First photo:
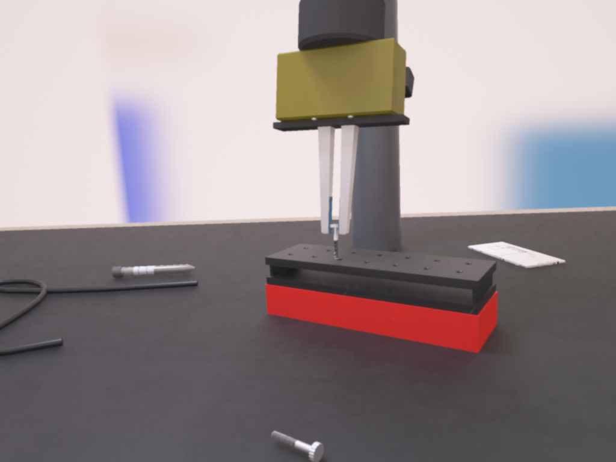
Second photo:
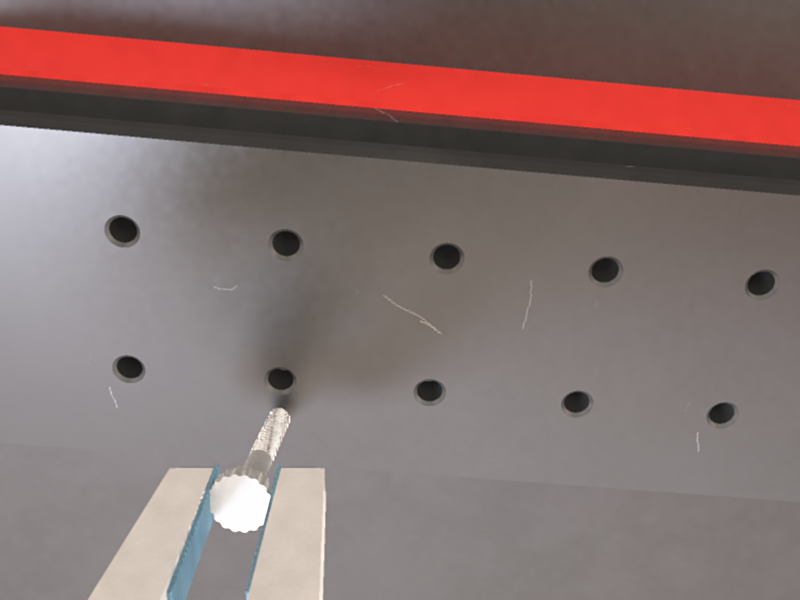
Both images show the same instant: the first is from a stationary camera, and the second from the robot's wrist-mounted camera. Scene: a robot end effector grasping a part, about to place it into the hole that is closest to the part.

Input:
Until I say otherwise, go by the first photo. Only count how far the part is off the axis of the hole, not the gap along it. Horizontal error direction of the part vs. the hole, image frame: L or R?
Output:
L
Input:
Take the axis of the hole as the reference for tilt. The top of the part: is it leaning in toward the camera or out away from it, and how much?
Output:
Out away from the camera, 11 degrees
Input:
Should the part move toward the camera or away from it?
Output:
away
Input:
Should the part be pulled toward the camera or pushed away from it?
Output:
pushed
